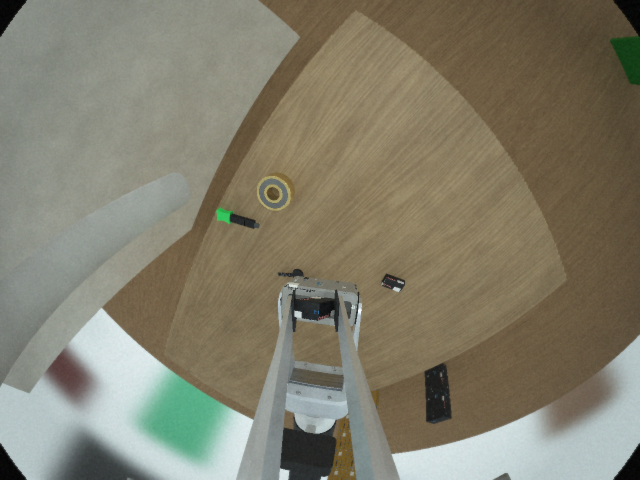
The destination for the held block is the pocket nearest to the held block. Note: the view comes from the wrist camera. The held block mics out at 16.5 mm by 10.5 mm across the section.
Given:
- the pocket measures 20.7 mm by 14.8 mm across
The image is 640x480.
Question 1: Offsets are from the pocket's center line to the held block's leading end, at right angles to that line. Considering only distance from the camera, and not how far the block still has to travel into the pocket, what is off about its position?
It is too close to the camera
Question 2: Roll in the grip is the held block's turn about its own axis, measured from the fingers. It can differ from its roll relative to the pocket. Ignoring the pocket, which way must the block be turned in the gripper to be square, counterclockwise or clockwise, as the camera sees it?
It must be turned counterclockwise in the gripper.
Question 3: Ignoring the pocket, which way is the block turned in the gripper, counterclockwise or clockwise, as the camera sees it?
It's turned clockwise in the gripper.
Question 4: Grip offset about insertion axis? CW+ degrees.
+5.5°
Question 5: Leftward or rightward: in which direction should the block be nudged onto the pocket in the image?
Rightward
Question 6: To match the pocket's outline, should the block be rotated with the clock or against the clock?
with
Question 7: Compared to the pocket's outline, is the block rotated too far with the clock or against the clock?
against
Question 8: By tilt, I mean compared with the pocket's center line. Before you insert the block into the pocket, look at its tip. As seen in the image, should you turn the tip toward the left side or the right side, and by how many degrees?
The left side, 20.0 degrees
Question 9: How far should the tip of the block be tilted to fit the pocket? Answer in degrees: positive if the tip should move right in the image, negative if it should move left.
-20.0°
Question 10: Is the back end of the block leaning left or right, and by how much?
Left, 20.0°
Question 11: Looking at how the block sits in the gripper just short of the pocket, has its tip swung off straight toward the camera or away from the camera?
Its tip has swung 8.3° away from the camera.
